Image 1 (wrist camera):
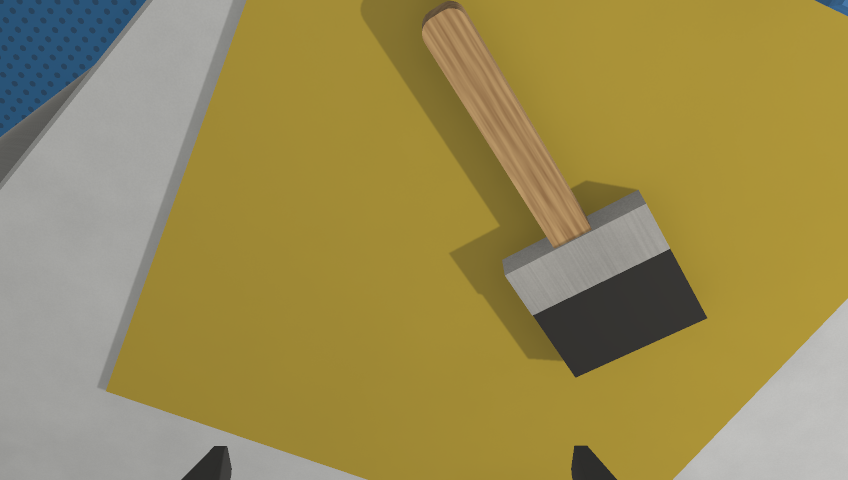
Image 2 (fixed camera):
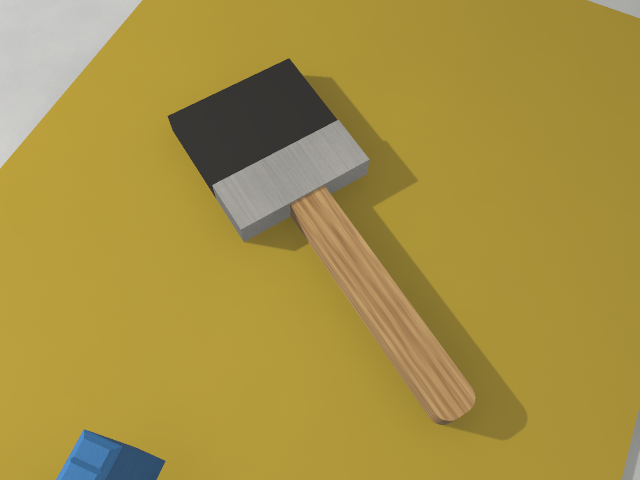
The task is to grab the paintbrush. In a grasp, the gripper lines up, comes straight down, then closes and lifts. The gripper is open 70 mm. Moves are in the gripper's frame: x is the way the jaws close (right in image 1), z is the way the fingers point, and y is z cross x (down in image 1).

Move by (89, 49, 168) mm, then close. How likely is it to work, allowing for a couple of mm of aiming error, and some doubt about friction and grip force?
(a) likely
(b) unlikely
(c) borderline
c
